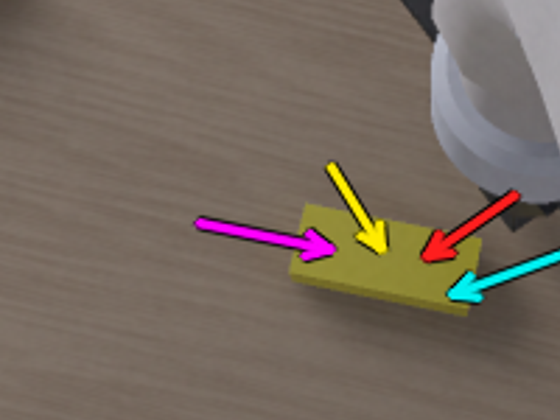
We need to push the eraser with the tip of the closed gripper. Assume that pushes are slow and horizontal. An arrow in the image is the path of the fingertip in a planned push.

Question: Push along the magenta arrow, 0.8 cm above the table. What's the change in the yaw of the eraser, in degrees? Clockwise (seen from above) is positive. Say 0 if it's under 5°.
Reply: 0
